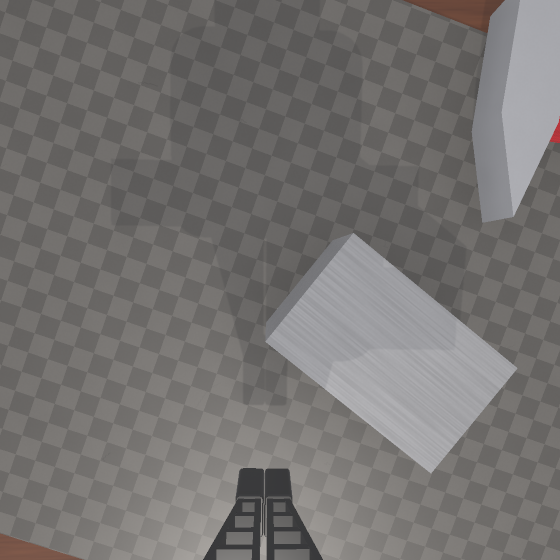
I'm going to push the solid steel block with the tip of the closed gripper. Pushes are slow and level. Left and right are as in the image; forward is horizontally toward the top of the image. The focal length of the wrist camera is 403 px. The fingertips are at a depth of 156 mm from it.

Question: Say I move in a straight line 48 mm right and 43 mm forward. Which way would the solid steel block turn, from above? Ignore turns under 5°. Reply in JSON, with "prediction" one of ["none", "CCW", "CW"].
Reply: {"prediction": "CCW"}

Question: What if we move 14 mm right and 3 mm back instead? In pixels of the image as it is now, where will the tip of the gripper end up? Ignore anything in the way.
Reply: (299, 494)

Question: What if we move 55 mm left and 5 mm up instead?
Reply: (115, 497)

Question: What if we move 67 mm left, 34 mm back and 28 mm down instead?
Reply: (116, 528)

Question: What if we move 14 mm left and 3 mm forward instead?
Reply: (226, 478)

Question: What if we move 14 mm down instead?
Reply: (264, 468)
